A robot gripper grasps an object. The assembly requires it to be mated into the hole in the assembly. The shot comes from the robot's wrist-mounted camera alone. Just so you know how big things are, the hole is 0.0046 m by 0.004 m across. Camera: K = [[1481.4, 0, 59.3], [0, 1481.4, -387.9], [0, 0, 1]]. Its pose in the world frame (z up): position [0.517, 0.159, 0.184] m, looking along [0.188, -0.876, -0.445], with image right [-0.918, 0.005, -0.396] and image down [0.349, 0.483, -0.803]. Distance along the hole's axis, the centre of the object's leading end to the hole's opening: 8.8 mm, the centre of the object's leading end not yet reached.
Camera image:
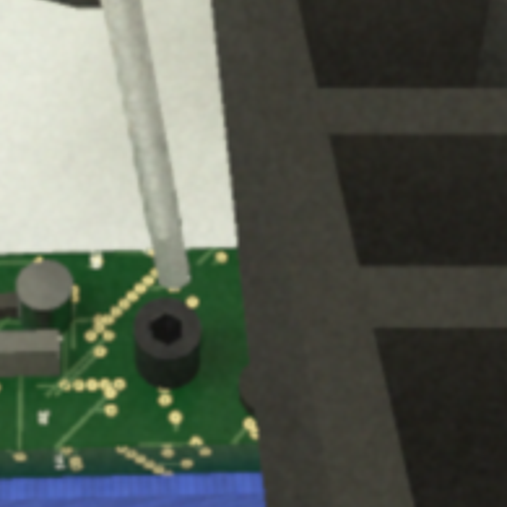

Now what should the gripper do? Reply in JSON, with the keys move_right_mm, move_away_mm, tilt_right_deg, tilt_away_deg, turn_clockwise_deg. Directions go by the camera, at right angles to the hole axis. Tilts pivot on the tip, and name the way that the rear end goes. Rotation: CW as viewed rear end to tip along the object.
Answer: {"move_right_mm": -0.9, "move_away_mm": -0.8, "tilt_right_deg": 7, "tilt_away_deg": 1, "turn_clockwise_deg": 0}
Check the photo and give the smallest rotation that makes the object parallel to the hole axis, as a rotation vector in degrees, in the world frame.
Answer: [0, -7, 0]
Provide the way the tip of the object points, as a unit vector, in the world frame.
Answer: [0.24, -0.01, -0.97]
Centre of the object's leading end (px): (174, 276)
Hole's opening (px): (167, 327)
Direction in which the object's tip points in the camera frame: [0.16, 0.86, 0.48]
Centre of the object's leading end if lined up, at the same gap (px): (167, 282)
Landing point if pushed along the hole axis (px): (174, 322)
